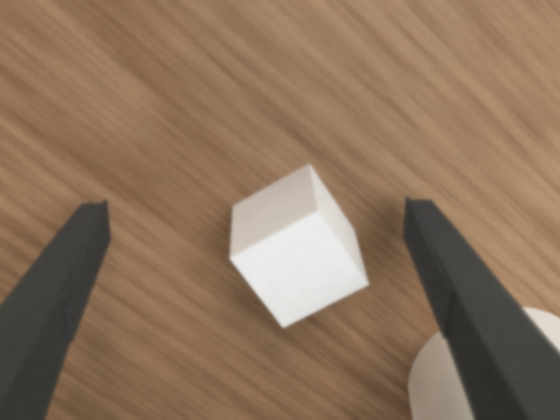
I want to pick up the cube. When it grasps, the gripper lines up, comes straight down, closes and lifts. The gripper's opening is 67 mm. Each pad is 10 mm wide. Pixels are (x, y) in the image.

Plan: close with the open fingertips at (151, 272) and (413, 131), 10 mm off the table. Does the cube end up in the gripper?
Yes.
